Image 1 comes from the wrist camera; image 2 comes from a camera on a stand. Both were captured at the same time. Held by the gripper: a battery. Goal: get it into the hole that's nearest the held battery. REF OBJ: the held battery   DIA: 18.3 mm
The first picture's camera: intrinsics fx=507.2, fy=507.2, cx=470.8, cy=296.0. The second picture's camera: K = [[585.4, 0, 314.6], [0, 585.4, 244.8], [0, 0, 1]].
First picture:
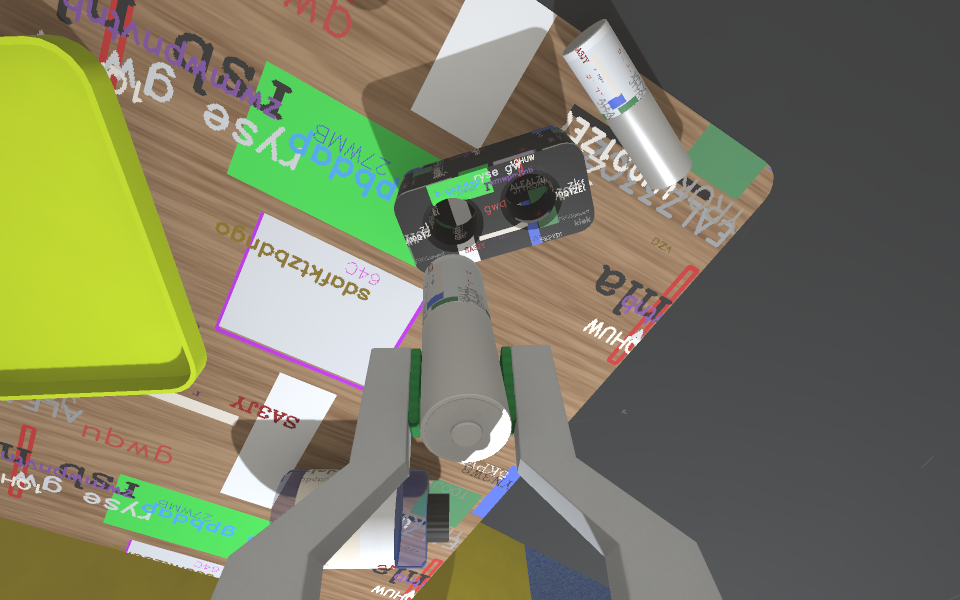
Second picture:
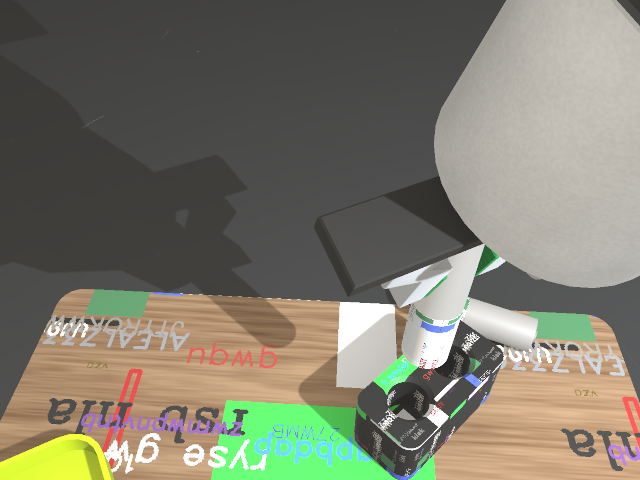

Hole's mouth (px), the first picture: [453, 224]
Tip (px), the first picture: [452, 280]
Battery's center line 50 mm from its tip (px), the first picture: [462, 383]
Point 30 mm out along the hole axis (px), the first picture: [452, 257]
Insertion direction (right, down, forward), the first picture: [-0.03, -0.49, 0.87]
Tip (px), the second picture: [424, 349]
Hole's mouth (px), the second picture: [408, 398]
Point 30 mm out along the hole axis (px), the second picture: [417, 359]
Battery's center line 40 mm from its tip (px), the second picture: [444, 279]
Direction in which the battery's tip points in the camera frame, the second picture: [-0.04, 0.72, 0.69]
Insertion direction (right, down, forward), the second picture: [0.00, 0.71, 0.71]
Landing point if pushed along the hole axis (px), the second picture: [412, 403]
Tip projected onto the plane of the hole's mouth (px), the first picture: [453, 231]
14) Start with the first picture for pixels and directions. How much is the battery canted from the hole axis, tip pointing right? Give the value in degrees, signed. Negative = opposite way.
-3
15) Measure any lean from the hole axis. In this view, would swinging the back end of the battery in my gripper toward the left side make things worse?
No
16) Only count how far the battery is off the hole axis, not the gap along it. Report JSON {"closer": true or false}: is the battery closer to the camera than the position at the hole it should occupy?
{"closer": false}
